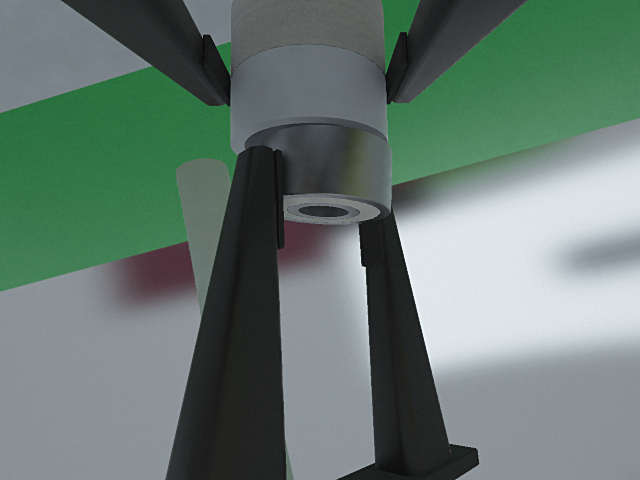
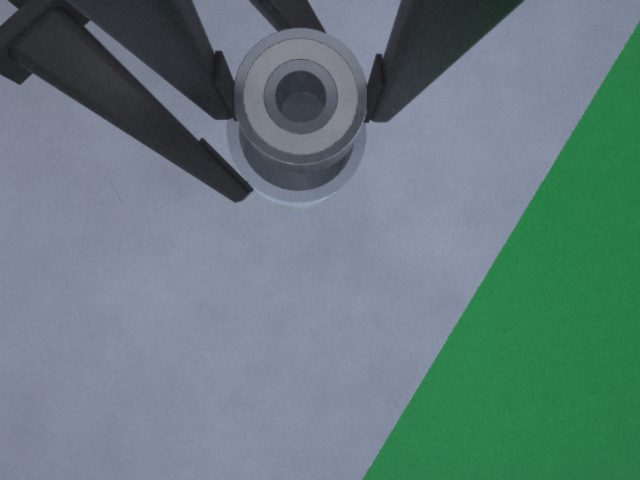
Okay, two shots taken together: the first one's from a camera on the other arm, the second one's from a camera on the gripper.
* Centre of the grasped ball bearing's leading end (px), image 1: [326, 153]
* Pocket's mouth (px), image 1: [309, 148]
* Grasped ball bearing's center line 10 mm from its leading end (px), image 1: [324, 182]
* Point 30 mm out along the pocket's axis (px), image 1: [311, 236]
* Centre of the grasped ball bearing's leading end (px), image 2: [302, 114]
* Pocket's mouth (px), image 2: [297, 132]
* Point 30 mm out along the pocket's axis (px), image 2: [300, 106]
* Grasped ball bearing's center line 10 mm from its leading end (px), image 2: [301, 106]
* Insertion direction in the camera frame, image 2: [-0.10, -0.03, 0.99]
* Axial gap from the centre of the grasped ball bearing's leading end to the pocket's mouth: 3 mm
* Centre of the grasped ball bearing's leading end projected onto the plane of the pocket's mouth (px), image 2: [302, 116]
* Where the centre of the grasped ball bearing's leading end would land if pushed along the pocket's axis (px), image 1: [326, 145]
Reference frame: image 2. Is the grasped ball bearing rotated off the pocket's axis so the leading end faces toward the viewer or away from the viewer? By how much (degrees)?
1 degree away
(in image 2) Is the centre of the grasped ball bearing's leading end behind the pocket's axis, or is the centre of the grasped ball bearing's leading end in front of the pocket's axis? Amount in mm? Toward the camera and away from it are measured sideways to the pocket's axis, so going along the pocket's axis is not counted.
6 mm behind
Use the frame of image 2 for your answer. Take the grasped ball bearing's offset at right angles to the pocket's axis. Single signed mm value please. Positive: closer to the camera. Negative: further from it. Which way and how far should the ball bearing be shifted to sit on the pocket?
6
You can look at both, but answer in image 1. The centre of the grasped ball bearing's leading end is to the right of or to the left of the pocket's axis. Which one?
Right
